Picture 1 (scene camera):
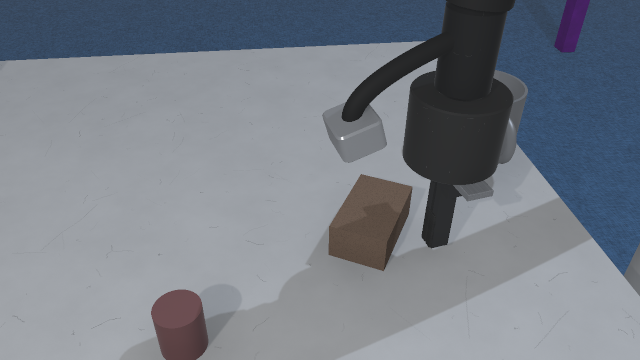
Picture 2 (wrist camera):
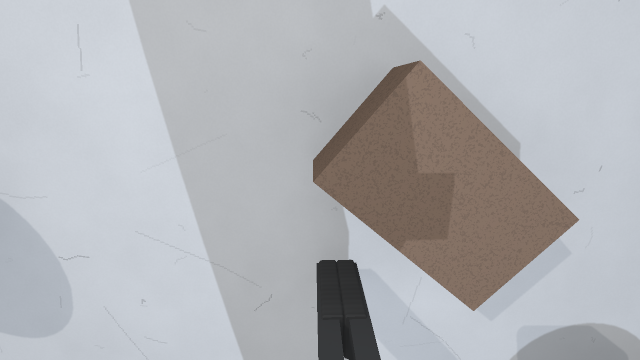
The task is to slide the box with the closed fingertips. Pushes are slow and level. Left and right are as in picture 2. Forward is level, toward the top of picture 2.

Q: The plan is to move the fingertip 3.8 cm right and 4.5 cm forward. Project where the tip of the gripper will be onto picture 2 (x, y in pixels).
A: (426, 183)

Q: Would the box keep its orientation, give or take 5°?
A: Yes.
